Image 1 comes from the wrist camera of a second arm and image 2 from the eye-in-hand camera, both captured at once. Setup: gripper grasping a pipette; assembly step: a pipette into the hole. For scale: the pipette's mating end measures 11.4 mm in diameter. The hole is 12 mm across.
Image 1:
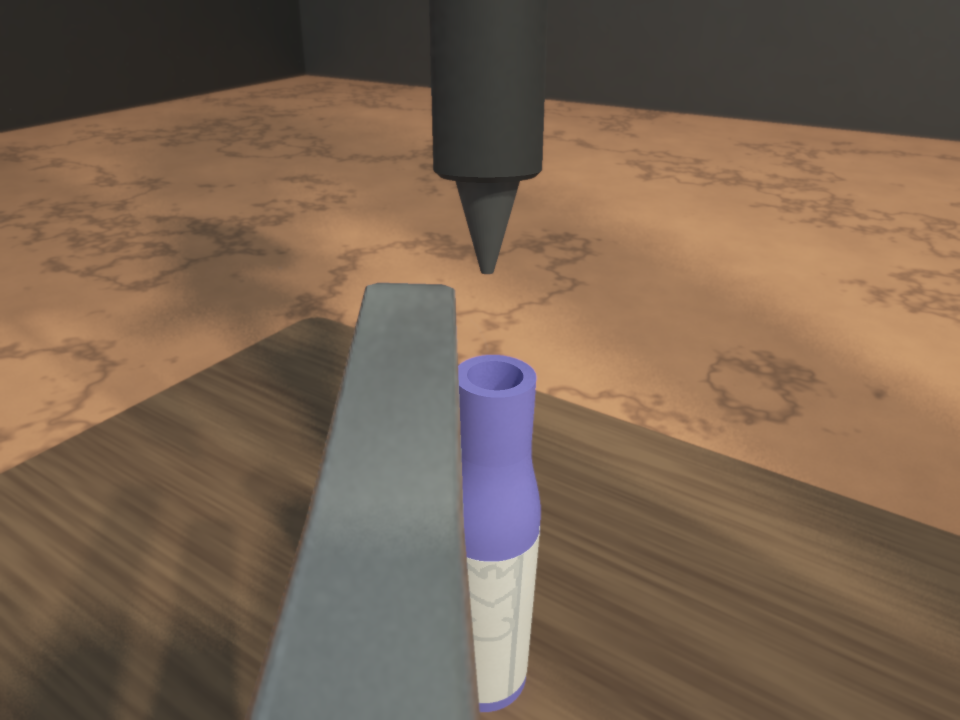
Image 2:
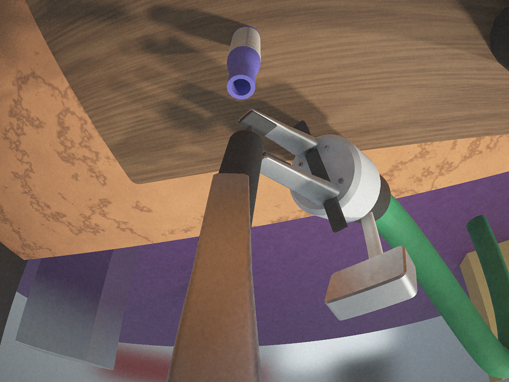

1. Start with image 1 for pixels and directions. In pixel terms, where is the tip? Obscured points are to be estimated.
(487, 272)
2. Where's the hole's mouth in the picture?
(495, 375)
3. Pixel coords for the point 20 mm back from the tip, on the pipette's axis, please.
(487, 155)
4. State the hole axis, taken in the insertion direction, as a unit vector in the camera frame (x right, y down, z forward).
[-0.02, 0.87, 0.50]
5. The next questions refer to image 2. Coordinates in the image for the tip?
(250, 127)
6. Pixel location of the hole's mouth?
(241, 87)
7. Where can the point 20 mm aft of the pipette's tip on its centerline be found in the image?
(245, 147)
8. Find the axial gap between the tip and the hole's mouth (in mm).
28
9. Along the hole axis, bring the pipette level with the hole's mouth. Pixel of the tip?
(251, 101)
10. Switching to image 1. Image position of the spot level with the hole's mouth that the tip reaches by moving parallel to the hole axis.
(482, 405)
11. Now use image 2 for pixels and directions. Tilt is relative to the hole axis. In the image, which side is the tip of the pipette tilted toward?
Right
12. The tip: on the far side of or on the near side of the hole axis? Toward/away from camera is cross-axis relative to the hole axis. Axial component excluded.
far side
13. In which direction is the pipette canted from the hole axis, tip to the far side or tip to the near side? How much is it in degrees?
4° to the far side
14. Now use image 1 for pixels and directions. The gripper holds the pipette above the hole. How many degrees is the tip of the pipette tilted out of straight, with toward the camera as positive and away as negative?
+7°
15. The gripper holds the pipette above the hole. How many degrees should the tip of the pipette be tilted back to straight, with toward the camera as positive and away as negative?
-7°
